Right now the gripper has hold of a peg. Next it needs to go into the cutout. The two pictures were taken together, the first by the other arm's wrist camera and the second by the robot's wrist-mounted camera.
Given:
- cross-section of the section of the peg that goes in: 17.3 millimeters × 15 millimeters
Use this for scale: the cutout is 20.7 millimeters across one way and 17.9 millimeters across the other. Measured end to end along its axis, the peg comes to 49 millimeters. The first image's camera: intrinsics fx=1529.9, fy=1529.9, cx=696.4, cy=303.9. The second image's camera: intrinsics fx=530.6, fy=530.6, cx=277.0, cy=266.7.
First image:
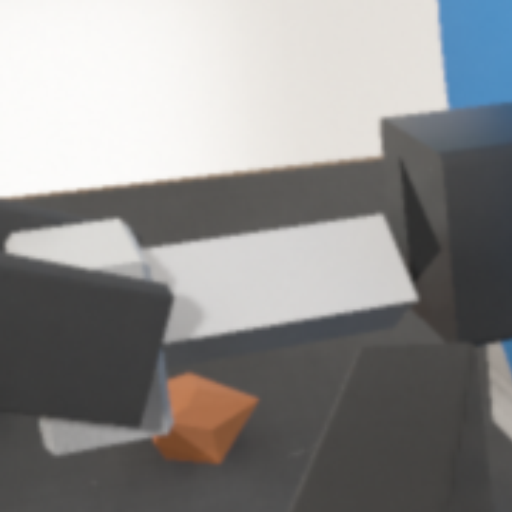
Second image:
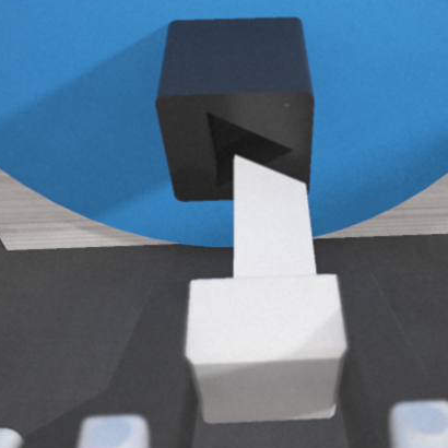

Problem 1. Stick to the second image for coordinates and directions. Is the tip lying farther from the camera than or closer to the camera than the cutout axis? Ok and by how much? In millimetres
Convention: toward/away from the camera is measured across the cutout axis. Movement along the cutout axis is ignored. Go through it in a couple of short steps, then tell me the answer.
The second image: tip at (260, 185), cutout at (238, 151)
The first image: tip at (397, 280), cutout at (416, 230)
Let g be the gap along the axis, d the offset away from the second image's camera, and s the offset to the right in the second image
s ≈ 4.4 mm
In the second image it looks 7.2 mm out along the axis: 0.62 g + 0.78 d - 0.02 s = 7.2
In the first image it looks 3.8 mm out along the axis: 0.97 g + 0.08 d - 0.24 s = 3.8
Solving: g = 4.5 mm, d = 5.7 mm
=> 5.7 mm farther
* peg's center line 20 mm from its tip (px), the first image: (255, 304)
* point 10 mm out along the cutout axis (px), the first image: (348, 240)
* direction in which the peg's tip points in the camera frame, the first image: [0.90, -0.17, 0.41]
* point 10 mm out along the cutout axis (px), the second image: (239, 182)
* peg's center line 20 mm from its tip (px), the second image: (262, 254)
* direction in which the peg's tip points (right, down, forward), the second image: [-0.05, -0.77, 0.63]
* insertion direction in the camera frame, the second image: [-0.05, -0.77, 0.63]
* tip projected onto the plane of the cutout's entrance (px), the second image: (259, 171)
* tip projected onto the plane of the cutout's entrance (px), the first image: (429, 275)
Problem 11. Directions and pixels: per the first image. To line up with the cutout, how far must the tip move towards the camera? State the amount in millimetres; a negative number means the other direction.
-2.5
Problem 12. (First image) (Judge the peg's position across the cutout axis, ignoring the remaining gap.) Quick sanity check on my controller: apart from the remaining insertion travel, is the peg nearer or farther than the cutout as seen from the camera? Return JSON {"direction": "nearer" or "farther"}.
{"direction": "nearer"}
